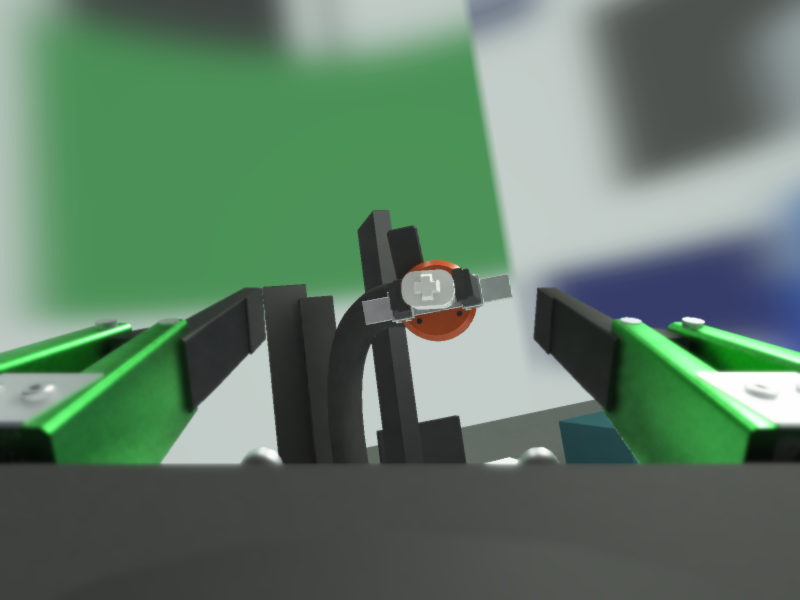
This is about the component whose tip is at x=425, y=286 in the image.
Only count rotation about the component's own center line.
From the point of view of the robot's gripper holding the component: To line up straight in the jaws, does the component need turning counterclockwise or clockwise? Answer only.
Clockwise
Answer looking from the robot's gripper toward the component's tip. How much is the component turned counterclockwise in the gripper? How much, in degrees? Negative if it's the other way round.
8
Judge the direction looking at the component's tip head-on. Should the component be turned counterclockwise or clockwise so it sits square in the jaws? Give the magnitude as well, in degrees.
Counterclockwise, 8°
